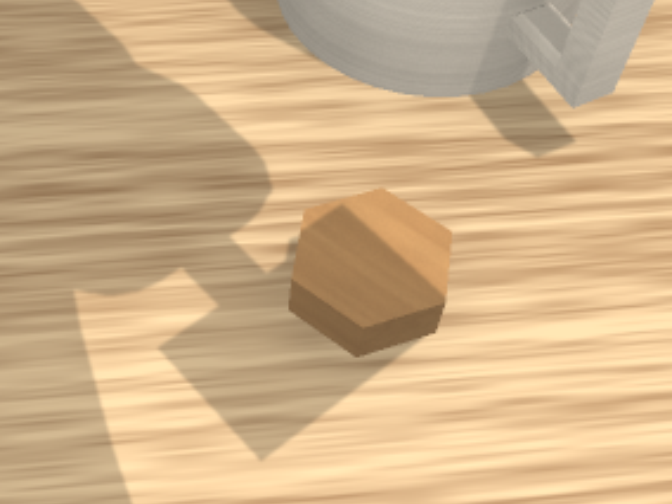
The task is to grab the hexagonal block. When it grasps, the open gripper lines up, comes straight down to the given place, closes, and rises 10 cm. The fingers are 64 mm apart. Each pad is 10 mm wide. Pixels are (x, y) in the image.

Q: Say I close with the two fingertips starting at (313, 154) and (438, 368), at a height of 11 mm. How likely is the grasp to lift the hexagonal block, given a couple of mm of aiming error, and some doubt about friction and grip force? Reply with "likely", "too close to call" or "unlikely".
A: too close to call
